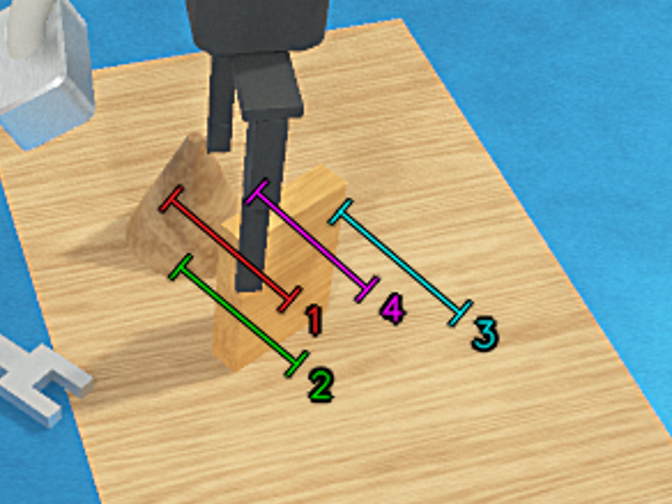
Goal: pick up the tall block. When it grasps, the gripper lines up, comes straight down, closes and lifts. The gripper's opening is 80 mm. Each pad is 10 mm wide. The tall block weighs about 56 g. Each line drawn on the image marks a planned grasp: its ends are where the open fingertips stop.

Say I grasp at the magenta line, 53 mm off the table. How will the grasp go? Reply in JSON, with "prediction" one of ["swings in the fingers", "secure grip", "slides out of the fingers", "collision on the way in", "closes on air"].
{"prediction": "secure grip"}
